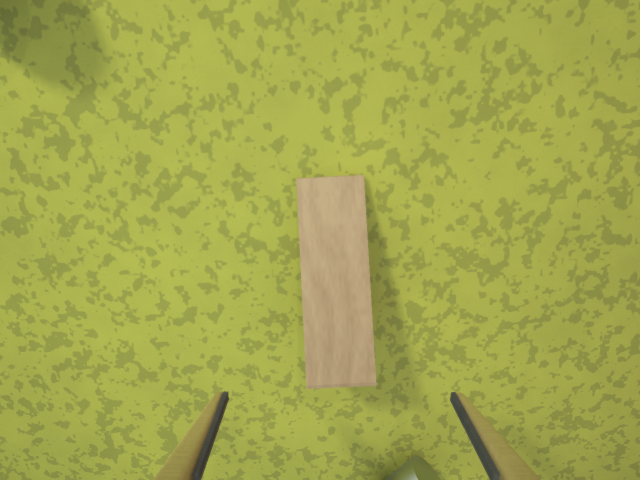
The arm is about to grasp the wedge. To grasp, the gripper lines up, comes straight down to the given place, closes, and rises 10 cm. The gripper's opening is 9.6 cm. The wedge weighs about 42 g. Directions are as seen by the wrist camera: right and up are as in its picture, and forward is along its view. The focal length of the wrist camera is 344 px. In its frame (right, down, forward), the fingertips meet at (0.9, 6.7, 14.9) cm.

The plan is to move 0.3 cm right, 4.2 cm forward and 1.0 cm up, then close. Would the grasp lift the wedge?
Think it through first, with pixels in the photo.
Open fingertips: (253, 342) and (426, 342)
Their height above the table: 1.3 cm
Way in: clear.
The fingers overlap it by 2.3 cm from their tips.
Width at the pads: 3.4 cm
Once gripped, the pads press on it about 5° from head-on.
Weight: about 42 g
Center of mass: (336, 299), 2.6 cm horizontally from the middle of where it's gripped
The pads can hold that.
Answer: Yes

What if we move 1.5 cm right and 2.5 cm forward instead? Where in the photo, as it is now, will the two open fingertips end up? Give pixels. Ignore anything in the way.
(271, 372) and (461, 373)

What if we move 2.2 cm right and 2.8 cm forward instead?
(286, 370) and (472, 371)
